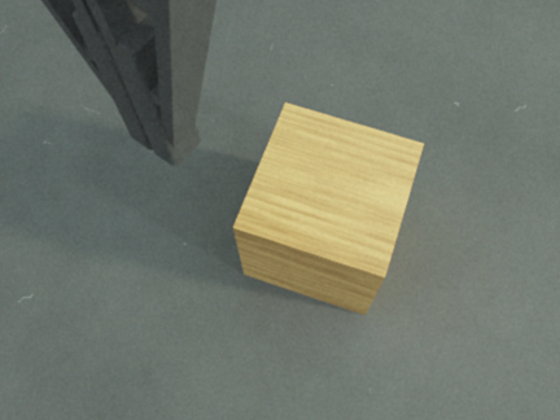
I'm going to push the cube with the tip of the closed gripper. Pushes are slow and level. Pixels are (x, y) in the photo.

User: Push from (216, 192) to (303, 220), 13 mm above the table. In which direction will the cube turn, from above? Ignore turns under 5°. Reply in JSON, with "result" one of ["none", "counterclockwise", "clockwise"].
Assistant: {"result": "none"}
